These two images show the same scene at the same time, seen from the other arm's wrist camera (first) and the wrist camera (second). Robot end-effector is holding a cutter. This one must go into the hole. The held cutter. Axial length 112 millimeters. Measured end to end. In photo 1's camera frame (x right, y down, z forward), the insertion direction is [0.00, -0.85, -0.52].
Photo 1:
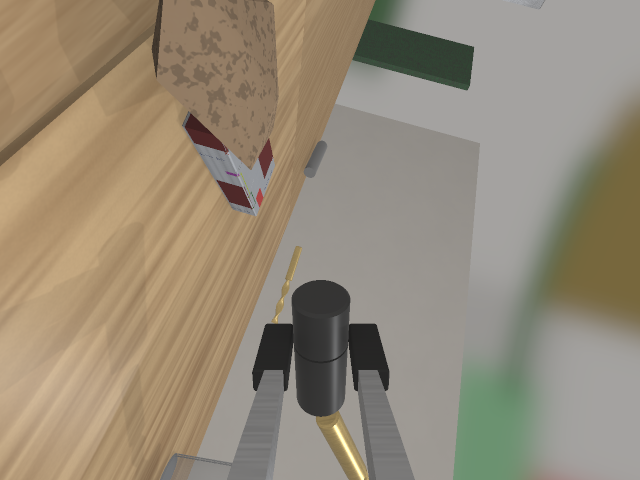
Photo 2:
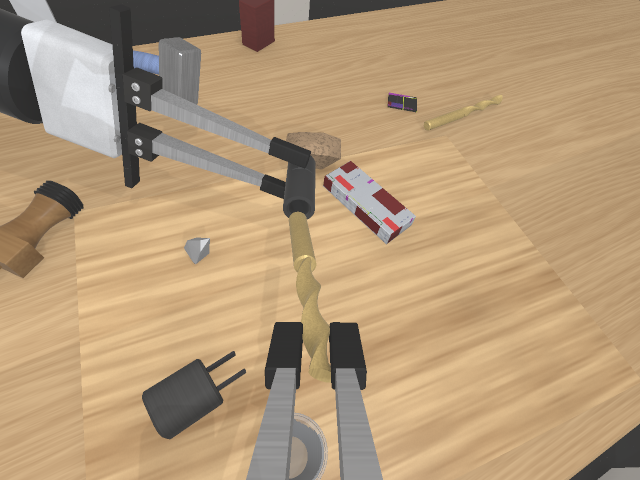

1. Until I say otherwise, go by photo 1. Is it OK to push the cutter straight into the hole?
Not yet. Swing the cutter's tail end 17° left and 3° to the near side, pivoting on its leading end. Move the cutter 2.4 mm left. Then push it straight in.
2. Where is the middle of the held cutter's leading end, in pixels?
[326, 415]
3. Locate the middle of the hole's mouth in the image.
[320, 394]
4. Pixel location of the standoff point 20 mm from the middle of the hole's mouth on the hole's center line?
[320, 424]
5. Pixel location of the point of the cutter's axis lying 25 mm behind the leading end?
[343, 446]
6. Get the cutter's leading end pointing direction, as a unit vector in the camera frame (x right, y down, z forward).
[-0.30, -0.79, -0.53]
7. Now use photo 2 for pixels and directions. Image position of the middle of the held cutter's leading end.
[297, 219]
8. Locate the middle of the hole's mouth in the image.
[298, 209]
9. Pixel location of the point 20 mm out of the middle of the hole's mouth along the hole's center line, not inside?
[297, 231]
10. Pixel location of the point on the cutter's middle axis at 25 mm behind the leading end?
[300, 239]
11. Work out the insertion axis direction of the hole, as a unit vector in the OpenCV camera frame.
[0.00, -0.70, 0.71]
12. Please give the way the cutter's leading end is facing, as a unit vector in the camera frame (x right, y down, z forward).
[-0.12, -0.48, 0.87]
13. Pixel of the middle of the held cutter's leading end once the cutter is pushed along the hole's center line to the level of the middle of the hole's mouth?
[298, 205]
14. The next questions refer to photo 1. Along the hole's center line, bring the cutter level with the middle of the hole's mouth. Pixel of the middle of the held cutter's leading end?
[327, 396]
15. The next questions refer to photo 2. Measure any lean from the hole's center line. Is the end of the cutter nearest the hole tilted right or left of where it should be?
left
